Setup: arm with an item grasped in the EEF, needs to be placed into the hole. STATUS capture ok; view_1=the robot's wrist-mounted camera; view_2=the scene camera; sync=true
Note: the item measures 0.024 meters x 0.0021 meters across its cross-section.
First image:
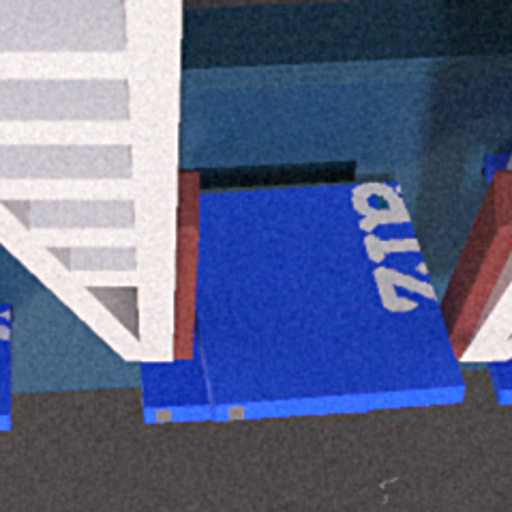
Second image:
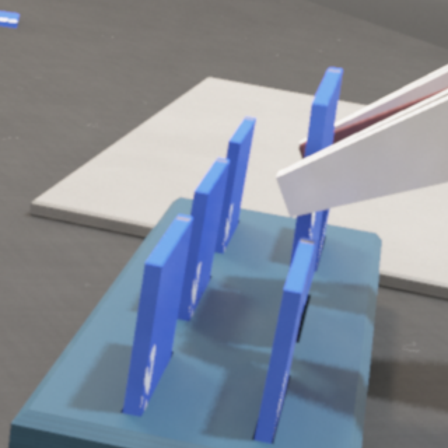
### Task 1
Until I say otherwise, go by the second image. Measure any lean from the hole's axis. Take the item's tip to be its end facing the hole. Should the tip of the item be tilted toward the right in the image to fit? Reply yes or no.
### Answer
no

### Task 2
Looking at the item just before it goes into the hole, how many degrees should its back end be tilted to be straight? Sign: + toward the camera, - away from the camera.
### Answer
-3°

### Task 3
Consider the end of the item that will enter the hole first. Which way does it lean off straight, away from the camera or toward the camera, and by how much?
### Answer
Away from the camera, 3°

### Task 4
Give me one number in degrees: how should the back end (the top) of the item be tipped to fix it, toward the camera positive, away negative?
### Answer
-3°

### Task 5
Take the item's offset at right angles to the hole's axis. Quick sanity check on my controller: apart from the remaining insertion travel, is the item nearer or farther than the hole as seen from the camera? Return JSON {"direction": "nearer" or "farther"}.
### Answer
{"direction": "nearer"}

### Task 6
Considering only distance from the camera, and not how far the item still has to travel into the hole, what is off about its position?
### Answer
It is too close to the camera

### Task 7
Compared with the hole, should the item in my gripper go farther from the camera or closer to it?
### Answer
It should go farther from the camera.
